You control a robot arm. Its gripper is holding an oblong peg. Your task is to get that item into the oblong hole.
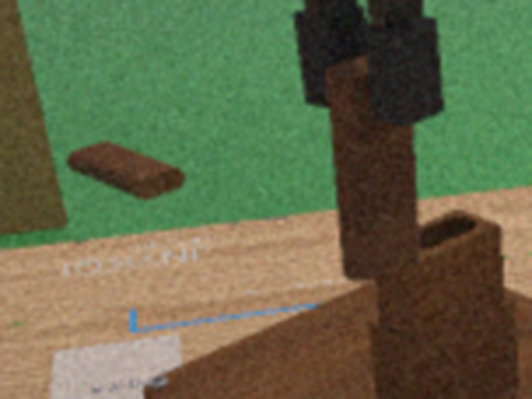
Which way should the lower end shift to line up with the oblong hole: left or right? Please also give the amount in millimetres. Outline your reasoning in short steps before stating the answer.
Lower end at (381,262), oblong hole at (437,233)
Gap along the axis ≈ 1.3 mm
Pushed straight in, it lands at (382,267)
Its miss has a component of 57.7 px left
Scale that way ≈ 4.12 px/mm
Offset = 57.7 / 4.12 = 14.0 mm
So: 14.0 mm right
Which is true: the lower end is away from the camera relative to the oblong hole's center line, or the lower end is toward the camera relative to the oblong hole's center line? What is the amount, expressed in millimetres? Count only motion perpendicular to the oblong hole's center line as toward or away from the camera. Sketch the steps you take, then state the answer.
Lower end at (381,262), oblong hole at (437,233)
Gap along the axis ≈ 1.3 mm
Pushed straight in, it lands at (382,267)
Its miss has a component of 29.7 px toward the camera
Scale that way ≈ 1.75 px/mm
Offset = 29.7 / 1.75 = 17.0 mm
So: 17.0 mm toward
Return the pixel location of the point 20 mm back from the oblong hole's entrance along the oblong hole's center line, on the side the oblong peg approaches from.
(432,158)
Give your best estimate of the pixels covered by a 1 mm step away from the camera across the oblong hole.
1.7
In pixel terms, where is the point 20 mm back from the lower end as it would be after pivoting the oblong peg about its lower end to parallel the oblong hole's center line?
(374,183)
